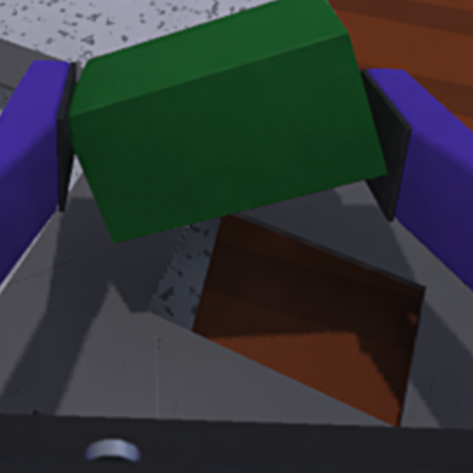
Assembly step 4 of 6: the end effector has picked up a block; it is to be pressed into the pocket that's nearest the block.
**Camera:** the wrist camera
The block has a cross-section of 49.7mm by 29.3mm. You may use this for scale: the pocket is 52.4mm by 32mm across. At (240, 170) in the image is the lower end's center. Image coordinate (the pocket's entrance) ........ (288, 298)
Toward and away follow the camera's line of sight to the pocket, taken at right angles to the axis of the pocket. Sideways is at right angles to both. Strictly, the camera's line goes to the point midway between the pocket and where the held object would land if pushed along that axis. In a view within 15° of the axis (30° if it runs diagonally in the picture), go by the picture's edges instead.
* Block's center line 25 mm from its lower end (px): (200, 57)
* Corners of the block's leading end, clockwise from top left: (131, 167), (350, 106), (385, 175), (116, 243)
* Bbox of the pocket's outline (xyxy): [145, 197, 426, 429]
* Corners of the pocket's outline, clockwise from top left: (201, 197), (426, 286), (400, 429), (145, 310)
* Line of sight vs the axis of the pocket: 30.1 deg
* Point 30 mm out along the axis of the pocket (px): (315, 218)
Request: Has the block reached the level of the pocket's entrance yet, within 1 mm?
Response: No
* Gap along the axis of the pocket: 29.4 mm
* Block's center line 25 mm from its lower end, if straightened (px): (257, 80)
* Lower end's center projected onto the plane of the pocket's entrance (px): (225, 251)
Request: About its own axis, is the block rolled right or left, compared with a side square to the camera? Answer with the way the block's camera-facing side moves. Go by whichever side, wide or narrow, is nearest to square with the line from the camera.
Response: Left
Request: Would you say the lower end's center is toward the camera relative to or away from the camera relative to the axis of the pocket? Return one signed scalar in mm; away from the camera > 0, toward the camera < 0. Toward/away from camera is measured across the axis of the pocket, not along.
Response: 6.3
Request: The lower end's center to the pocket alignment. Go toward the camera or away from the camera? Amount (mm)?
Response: Toward, 6.3 mm
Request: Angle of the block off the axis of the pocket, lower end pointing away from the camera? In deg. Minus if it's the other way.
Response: -16.6
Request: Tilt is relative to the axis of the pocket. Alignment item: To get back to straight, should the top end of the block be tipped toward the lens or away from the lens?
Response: The top end should be tipped 16.6° toward the lens.
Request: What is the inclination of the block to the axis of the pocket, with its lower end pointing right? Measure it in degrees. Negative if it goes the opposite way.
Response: 27.7
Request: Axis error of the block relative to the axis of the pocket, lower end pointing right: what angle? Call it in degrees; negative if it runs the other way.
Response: 27.7
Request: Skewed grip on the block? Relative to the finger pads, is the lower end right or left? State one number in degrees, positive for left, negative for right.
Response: -21.2
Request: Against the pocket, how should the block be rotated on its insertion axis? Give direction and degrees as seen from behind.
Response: Clockwise 24.7°
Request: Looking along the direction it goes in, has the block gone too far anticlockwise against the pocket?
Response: Yes
